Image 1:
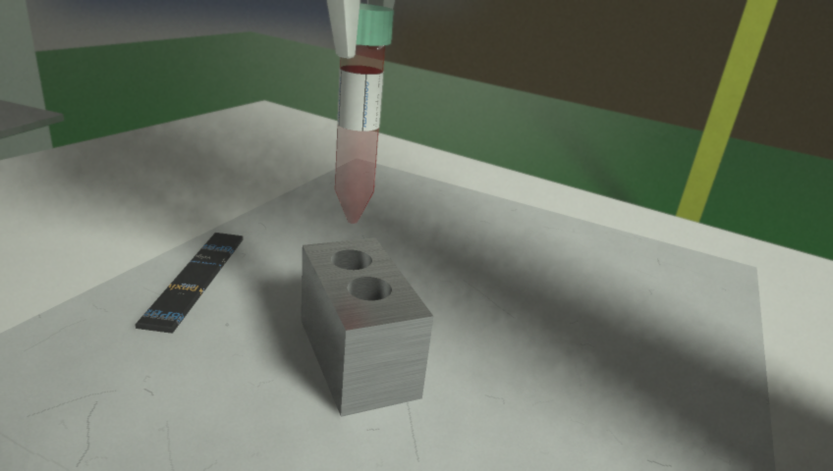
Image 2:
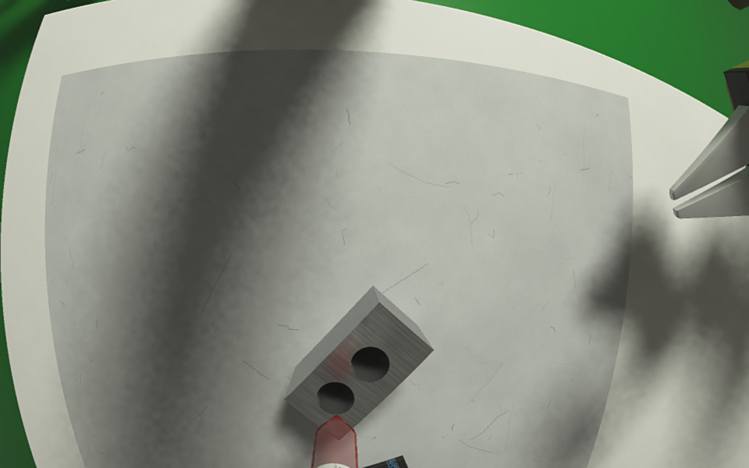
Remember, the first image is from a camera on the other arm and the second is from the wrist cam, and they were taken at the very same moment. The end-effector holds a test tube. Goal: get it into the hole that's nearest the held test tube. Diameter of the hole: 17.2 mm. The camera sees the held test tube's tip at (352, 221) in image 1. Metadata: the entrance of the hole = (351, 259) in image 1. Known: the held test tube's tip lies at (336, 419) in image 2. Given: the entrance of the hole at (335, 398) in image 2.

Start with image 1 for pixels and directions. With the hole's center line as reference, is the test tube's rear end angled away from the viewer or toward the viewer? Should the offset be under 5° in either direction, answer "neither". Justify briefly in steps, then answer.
If it were straight, the test tube would be seen about 64° from end-on
It's seen about 64° from end-on
Its rear end leans 64 - 64 = 0°
Final answer: neither
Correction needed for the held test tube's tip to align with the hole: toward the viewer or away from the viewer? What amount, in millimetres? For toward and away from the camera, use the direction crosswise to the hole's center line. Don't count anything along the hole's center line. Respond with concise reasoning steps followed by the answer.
Image 1: tip at (352, 221), hole at (351, 259)
Image 2: tip at (336, 419), hole at (335, 398)
Let g be the gap along the axis, d the offset away from image 1's camera, and s the offset to the right in image 1
s ≈ -0.5 mm
In image 1 it looks 15.3 mm out along the axis: 0.87 g + 0.49 d = 15.3
In image 2 it looks 0.9 mm across the axis (right is positive): -0.84 d - 0.54 s = 0.9
Solving: g = 18.0 mm, d = -0.8 mm
Final answer: away, 0.8 mm
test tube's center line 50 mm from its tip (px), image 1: (359, 98)
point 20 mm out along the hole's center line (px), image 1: (354, 216)
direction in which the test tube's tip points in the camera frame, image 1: [-0.10, 0.89, 0.45]
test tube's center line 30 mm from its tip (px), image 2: (334, 462)
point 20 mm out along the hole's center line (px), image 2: (334, 421)
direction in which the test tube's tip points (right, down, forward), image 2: [-0.07, -0.04, 1.00]
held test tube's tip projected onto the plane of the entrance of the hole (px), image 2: (337, 398)
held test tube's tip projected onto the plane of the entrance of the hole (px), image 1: (350, 260)
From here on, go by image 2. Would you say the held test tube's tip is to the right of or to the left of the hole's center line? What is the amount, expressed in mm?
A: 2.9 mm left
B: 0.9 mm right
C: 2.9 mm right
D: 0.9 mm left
B
